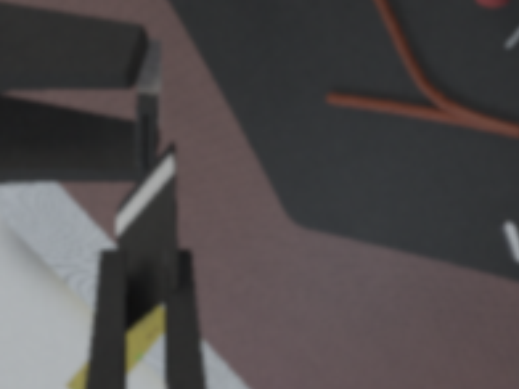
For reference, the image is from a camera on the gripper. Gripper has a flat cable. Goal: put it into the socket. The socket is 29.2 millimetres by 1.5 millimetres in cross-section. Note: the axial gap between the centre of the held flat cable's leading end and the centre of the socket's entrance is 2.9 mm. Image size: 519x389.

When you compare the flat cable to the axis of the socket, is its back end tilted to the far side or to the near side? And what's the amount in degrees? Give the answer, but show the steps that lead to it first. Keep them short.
If it were straight, the flat cable would be seen about 57° from end-on
It's seen about 49° from end-on
Its back end leans 57 - 49 = 8° to the near side, so its leading end points to the far side
So: 8° to the near side
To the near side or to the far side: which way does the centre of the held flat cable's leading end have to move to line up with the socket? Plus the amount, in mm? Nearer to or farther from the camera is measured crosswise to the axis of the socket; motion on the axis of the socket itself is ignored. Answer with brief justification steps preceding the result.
Leading end at (144, 175), socket at (146, 152)
Gap along the axis ≈ 2.9 mm
Pushed straight in, it lands at (145, 166)
Its miss has a component of 14.4 px to the far side
Scale that way ≈ 2.28 px/mm
Offset = 14.4 / 2.28 = 6.3 mm
So: 6.3 mm to the near side
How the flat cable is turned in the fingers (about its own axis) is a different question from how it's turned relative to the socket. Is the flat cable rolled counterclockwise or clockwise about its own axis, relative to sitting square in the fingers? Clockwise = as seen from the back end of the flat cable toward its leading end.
clockwise
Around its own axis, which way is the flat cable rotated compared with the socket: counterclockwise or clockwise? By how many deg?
29° clockwise
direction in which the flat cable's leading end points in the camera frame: [-0.01, -0.88, 0.48]
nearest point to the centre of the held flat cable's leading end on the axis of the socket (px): (145, 161)
